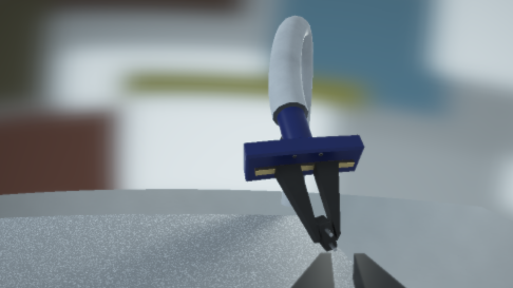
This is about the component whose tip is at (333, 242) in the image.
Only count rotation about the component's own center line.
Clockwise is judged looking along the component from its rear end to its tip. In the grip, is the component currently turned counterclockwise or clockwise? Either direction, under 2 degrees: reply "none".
Clockwise

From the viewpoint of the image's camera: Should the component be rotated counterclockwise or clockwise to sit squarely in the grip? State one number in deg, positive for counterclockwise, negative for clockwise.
-13.6

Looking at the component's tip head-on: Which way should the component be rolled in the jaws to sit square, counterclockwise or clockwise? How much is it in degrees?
Clockwise, 13.6 degrees
